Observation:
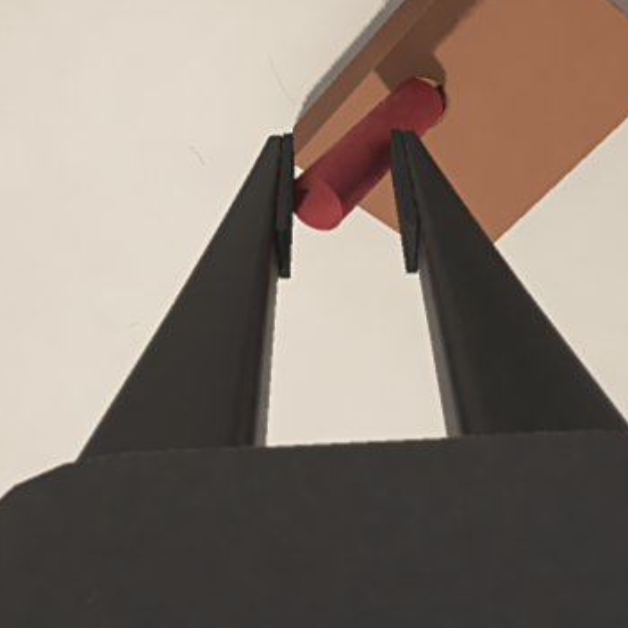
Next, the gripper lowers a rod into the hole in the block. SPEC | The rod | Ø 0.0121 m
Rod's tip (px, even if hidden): [422, 98]

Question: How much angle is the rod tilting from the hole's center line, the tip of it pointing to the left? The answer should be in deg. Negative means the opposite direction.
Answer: -31

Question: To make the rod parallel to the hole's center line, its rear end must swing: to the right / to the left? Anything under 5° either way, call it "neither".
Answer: Right
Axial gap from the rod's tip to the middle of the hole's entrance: 2.4 mm

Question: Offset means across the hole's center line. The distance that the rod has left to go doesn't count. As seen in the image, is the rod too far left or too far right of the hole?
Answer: Too far right

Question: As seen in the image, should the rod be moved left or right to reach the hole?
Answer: Left
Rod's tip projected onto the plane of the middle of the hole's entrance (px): [421, 94]
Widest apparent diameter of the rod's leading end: 36 px
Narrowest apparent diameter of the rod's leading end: 29 px

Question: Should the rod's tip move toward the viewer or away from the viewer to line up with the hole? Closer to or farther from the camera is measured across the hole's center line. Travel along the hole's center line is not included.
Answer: Away

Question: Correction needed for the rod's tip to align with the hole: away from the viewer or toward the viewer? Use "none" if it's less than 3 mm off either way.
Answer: none
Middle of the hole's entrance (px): [420, 103]
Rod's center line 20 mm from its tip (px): [383, 137]
